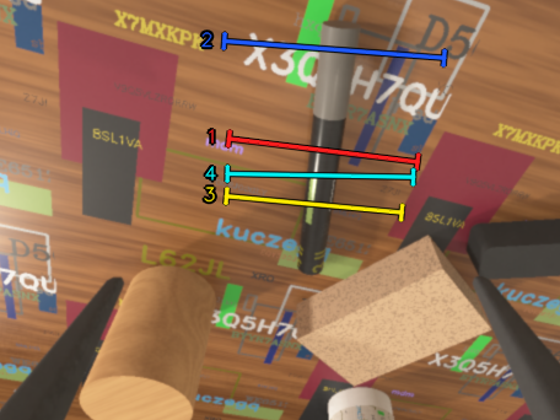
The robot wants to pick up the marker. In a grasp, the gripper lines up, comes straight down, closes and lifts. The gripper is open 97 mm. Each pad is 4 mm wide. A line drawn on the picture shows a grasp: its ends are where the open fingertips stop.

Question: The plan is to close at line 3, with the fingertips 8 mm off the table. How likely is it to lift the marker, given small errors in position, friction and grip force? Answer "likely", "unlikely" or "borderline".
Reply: likely
